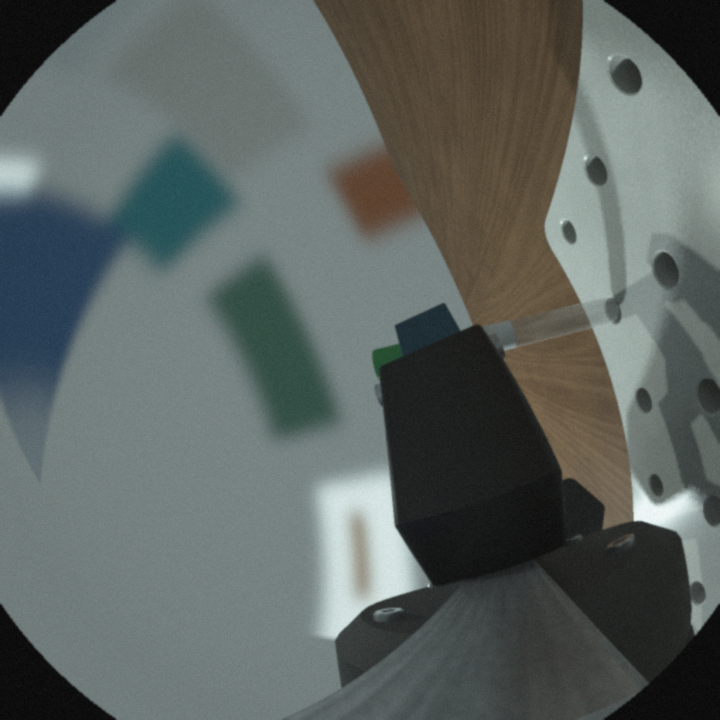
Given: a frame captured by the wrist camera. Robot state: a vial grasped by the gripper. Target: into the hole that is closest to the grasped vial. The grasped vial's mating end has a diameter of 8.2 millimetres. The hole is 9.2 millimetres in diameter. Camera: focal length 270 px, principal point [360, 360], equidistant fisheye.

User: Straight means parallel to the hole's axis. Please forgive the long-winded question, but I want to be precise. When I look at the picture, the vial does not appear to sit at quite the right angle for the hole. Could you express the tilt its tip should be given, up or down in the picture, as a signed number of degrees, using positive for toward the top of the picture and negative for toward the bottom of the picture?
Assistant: +7°

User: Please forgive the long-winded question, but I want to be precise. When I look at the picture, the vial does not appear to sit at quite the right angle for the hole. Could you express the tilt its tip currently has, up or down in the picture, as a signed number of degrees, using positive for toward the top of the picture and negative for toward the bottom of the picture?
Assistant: -7°

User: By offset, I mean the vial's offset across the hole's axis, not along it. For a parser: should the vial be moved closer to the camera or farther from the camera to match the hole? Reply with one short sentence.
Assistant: It should be moved farther from the camera.

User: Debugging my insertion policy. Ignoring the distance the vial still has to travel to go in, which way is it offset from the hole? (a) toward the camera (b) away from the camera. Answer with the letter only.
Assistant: a

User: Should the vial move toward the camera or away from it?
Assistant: away
